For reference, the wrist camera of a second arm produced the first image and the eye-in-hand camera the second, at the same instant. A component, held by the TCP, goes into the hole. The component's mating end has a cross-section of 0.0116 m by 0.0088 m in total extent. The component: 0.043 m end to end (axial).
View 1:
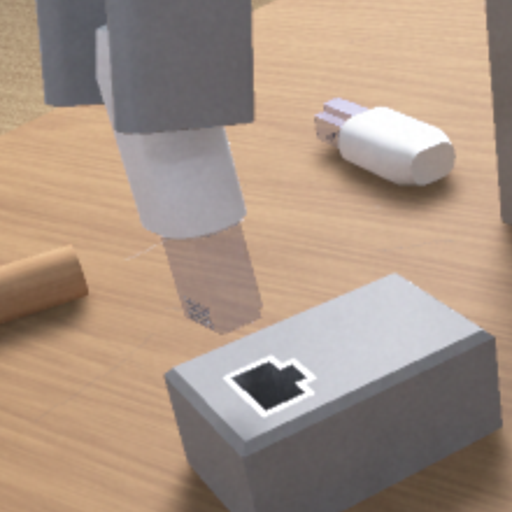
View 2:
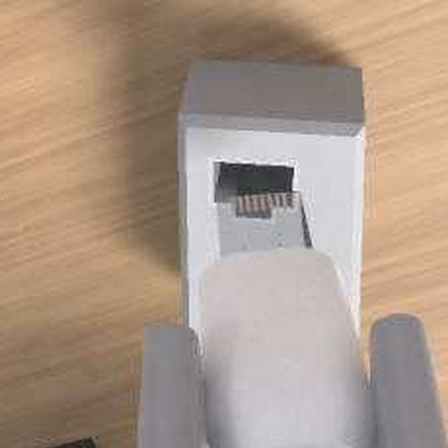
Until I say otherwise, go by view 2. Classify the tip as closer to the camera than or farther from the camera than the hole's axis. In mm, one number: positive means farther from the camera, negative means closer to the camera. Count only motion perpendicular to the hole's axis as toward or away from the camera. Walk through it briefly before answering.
View 2: tip at (259, 214), hole at (253, 184)
View 1: tip at (222, 318), hole at (267, 385)
Let g be the gap along the axis, d the offset away from view 2's camera, and s the offset to the right in view 2
s ≈ 1.3 mm
In view 2 it looks 3.7 mm out along the axis: 0.55 g + 0.83 d - 0.01 s = 3.7
In view 1 it looks 10.8 mm out along the axis: 0.83 g + 0.15 d + 0.53 s = 10.8
Solving: g = 12.9 mm, d = -4.1 mm
Answer: -4.1
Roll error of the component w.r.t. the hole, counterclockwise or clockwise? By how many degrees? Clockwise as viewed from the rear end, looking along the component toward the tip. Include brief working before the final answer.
Across its tip, its midline runs from (217, 217) to (301, 210)
Matched to the hole, that would run from (217, 215) to (301, 212)
So it's rolled about 4° counterclockwise
Answer: 4 degrees counterclockwise
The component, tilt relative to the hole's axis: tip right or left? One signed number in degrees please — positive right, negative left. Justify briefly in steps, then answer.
Tip at (259, 214)
30 mm back along its center line: (284, 380)
If it were straight, that would be at (241, 377)
The difference has a component of 43.8 px right
At about 9.22 px/mm, that's 43.8 / 9.22 = 4.8 mm
Its rear end leans asin(4.8 / 30) = 9° that way, so its tip points left
Answer: -9
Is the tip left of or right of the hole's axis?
Right
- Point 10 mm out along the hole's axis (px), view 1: (255, 329)
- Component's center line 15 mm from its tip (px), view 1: (195, 222)
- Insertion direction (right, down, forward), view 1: [0.11, 0.84, 0.53]
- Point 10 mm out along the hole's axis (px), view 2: (248, 225)
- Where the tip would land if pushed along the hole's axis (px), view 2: (264, 162)
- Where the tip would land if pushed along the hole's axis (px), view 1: (239, 390)
